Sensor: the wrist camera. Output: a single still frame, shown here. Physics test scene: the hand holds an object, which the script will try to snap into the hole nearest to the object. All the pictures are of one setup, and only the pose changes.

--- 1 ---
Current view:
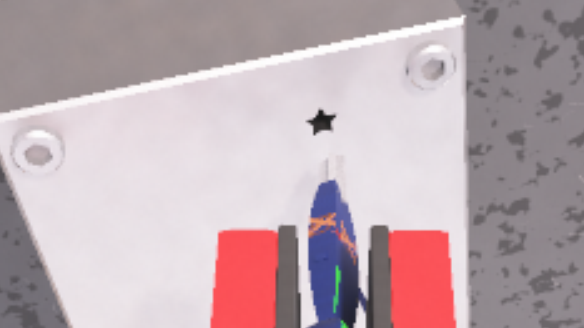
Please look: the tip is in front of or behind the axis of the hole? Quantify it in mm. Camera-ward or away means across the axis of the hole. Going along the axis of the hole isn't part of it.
behind, 2.5 mm
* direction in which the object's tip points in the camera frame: [-0.01, -0.69, 0.73]

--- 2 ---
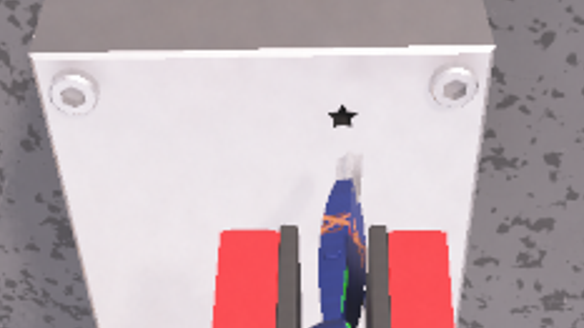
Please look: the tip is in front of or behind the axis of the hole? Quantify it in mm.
in front, 2.1 mm
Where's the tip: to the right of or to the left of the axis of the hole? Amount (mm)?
right, 0.8 mm
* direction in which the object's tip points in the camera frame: [0.05, -0.70, 0.72]

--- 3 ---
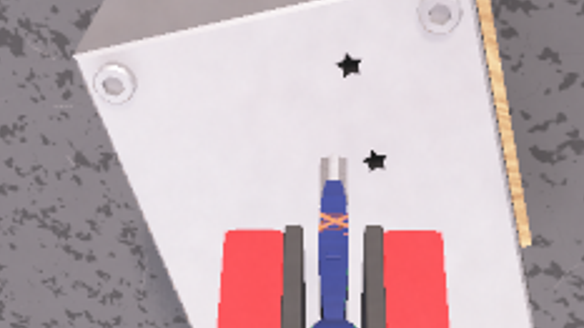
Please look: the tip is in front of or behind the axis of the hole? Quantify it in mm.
behind, 0.4 mm
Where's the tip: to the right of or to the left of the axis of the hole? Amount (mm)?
left, 1.4 mm
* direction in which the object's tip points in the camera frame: [-0.01, -0.69, 0.73]
